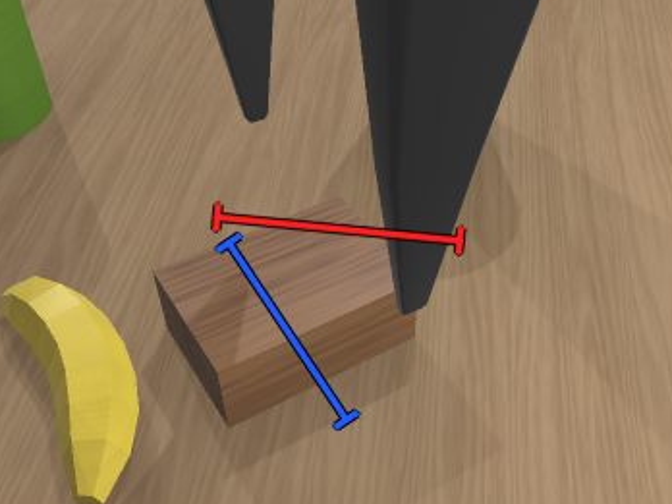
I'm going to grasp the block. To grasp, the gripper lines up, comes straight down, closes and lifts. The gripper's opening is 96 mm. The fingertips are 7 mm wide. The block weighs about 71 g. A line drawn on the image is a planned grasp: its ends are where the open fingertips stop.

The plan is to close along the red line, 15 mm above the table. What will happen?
It slips out as the fingers close.
